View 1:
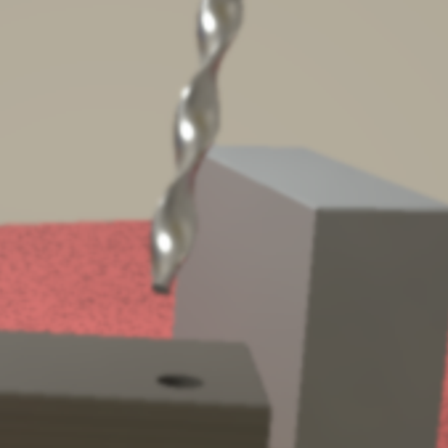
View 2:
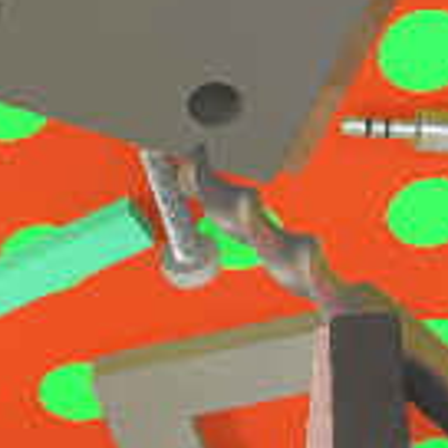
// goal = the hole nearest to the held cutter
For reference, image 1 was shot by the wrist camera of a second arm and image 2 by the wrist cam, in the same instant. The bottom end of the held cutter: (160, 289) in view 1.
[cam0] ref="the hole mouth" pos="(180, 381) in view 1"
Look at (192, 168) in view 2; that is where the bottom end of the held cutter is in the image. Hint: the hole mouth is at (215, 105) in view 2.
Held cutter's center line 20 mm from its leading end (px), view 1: (190, 155)
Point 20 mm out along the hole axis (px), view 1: (190, 242)
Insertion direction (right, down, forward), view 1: [-0.06, 0.97, 0.24]
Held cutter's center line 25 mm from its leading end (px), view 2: (274, 239)
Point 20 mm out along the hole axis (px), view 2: (226, 207)
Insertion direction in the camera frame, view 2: [-0.13, -0.76, 0.64]
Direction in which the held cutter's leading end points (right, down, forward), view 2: [-0.45, -0.46, 0.77]
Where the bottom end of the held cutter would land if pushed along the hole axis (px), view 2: (186, 101)
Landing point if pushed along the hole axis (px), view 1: (154, 381)

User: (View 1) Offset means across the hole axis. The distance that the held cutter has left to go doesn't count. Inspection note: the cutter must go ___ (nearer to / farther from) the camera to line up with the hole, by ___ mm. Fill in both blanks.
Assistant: Farther from, 1.0 mm

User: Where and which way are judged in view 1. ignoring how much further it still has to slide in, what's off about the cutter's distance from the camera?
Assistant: it's too close

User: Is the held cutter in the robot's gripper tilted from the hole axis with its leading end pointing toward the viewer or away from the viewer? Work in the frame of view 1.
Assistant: Toward

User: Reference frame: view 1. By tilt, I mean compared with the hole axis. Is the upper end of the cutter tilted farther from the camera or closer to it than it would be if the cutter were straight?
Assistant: farther

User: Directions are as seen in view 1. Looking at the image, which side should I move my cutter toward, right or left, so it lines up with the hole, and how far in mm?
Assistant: Right, 3.6 mm

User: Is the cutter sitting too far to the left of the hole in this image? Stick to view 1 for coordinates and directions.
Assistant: Yes

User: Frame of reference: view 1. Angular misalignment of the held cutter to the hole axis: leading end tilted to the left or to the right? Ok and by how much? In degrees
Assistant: 8° left

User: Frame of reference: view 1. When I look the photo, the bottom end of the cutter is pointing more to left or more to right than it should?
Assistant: left

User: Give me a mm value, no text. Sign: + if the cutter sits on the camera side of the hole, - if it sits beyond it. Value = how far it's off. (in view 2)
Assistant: 1.0

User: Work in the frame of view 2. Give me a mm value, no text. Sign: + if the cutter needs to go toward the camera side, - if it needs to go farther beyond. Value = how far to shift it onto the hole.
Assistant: -1.0
